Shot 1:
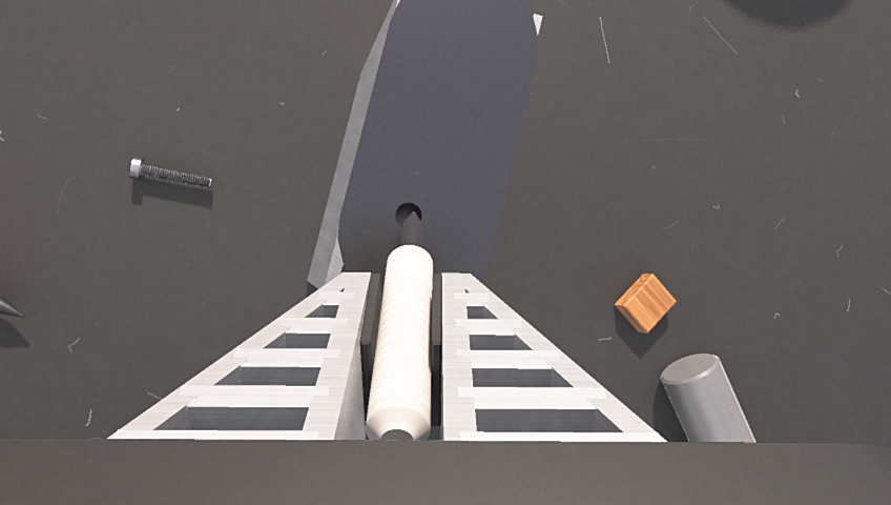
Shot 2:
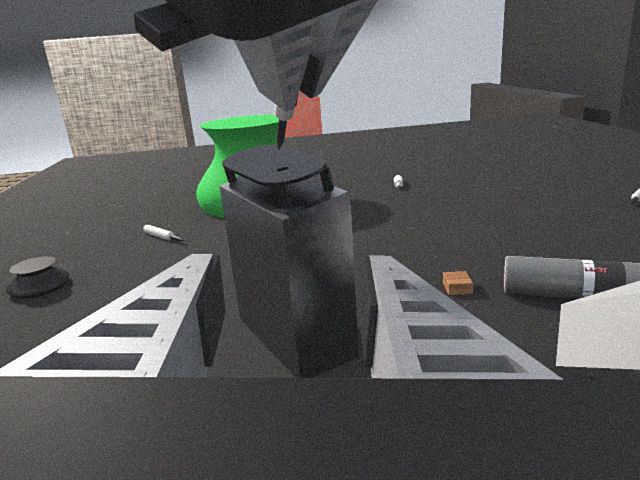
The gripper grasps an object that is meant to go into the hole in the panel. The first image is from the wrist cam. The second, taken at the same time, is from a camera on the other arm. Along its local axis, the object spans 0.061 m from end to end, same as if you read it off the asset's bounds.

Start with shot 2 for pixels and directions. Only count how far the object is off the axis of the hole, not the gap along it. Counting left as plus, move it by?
0.8 mm

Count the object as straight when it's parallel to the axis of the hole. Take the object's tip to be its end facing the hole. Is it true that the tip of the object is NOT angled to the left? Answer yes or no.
no

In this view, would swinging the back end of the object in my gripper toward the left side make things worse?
No

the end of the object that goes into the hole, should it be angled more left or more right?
right

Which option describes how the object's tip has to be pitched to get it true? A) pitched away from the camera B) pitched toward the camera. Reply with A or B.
B
